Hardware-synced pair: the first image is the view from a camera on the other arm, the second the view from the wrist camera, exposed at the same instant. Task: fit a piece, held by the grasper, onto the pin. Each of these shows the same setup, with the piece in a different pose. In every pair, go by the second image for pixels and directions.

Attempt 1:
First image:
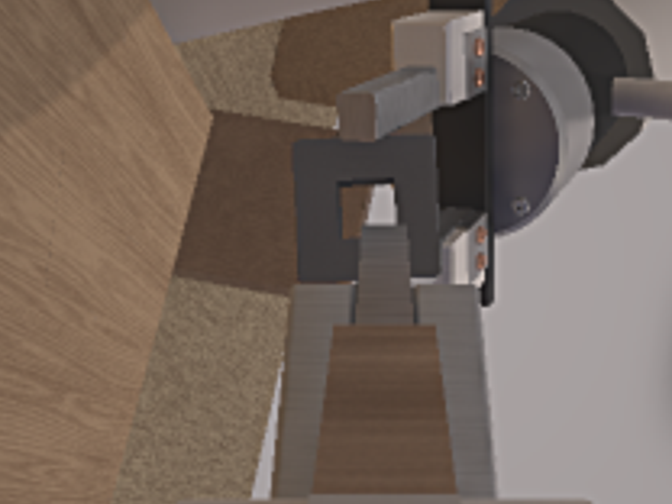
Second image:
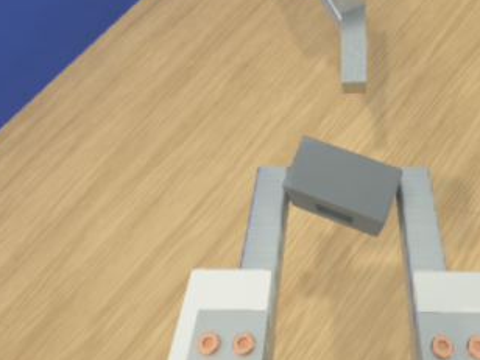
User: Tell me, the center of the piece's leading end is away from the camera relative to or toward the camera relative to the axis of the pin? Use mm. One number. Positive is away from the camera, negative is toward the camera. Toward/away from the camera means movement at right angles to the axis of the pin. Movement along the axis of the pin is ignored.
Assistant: 4
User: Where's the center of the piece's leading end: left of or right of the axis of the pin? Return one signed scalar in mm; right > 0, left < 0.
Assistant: -1
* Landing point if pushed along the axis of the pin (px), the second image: [351, 93]

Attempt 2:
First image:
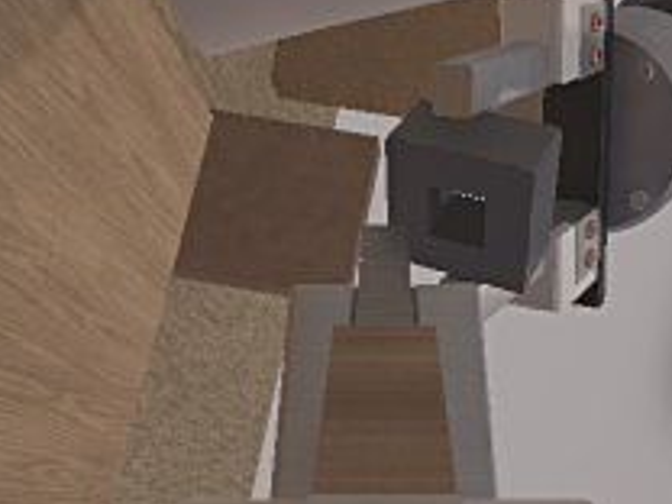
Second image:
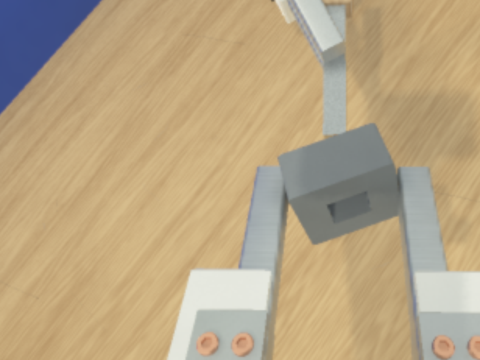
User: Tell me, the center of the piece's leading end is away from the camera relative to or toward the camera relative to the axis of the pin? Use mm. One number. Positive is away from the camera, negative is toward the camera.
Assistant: -15
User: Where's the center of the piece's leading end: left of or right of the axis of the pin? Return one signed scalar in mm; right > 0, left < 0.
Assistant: 0
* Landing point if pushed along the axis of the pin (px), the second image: [335, 127]

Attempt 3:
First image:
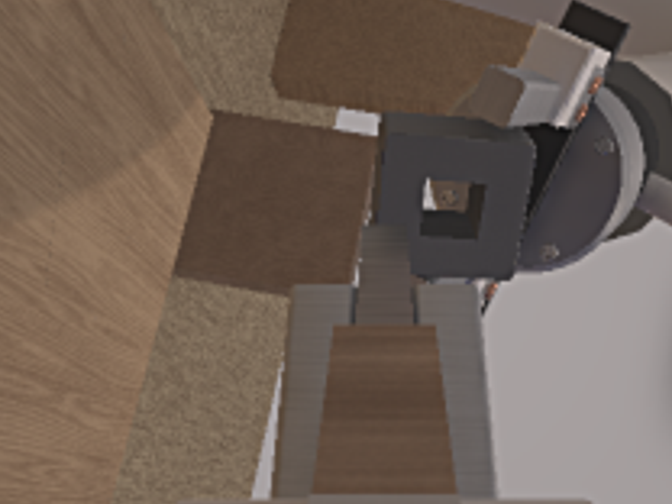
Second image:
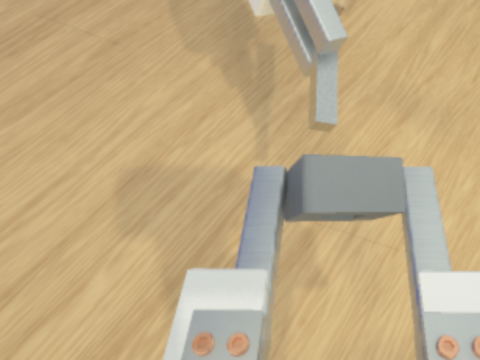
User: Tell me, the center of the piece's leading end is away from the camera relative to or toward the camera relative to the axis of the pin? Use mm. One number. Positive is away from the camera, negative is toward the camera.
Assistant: -13
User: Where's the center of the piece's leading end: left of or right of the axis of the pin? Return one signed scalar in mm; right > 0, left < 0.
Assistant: 6
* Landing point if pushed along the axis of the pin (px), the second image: [339, 112]
